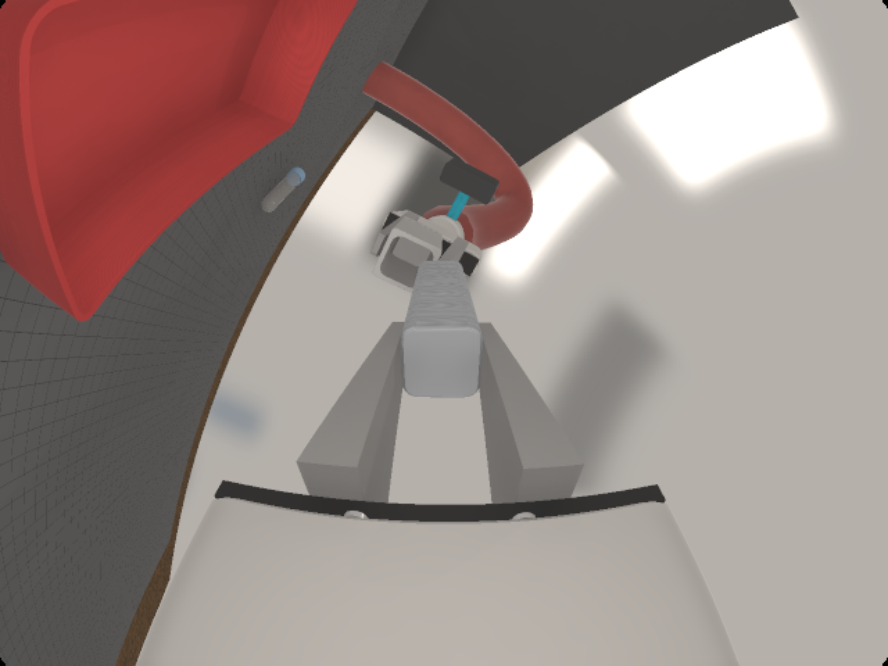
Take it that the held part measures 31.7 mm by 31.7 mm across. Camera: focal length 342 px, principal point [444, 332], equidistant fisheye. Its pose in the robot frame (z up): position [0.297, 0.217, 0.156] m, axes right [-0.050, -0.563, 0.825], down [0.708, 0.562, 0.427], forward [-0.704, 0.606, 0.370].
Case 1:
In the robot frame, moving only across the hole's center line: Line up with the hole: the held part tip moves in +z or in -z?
-z

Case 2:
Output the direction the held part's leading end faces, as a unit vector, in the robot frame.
[-0.93, 0.34, 0.16]

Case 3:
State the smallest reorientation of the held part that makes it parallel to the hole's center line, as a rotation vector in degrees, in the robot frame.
[0, -1, 3]

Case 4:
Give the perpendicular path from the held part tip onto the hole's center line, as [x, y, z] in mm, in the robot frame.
[-3.4, 3.1, -28.2]

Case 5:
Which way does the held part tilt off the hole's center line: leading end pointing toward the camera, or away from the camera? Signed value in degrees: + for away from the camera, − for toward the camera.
3

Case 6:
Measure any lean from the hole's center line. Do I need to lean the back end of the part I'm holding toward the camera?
No.

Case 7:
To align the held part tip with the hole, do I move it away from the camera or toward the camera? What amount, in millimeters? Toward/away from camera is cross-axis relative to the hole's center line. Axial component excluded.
8.3 mm toward

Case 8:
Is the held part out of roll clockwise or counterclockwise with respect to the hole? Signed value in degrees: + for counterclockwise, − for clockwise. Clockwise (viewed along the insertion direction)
27
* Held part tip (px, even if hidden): [440, 281]
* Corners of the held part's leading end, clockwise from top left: [420, 261], [461, 262], [459, 300], [420, 300]
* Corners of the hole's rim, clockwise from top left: [395, 233], [436, 252], [416, 291], [377, 272]
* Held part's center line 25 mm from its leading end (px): [440, 291]
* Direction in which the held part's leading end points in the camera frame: [-0.01, -0.40, 0.92]

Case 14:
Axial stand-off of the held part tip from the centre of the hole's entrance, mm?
Unclear at this size: roughly 0 to 16 mm. A closer look would settle it.
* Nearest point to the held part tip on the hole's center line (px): [406, 263]
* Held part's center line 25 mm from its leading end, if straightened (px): [440, 292]
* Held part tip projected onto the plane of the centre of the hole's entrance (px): [440, 280]
